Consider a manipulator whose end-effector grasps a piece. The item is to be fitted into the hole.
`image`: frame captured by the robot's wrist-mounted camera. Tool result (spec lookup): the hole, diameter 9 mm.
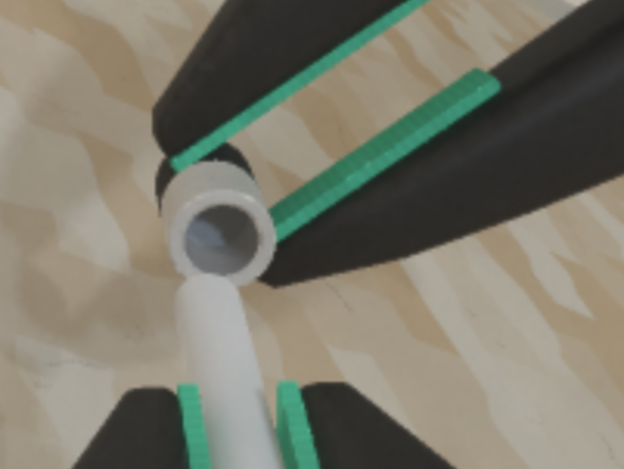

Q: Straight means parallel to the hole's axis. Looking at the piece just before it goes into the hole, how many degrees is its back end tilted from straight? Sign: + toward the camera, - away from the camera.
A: -3.6°

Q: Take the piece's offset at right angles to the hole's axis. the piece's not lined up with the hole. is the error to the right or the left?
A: to the left

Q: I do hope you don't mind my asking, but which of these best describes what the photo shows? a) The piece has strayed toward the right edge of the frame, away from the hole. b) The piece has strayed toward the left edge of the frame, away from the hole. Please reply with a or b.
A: b

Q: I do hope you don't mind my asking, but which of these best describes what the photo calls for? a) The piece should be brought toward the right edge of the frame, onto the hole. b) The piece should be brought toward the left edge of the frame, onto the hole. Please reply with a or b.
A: a

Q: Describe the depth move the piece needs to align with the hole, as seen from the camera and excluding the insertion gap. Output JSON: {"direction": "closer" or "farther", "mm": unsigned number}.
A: {"direction": "farther", "mm": 3}

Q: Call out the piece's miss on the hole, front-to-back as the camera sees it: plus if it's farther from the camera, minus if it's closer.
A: -3 mm

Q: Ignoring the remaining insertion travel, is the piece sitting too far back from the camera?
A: No.
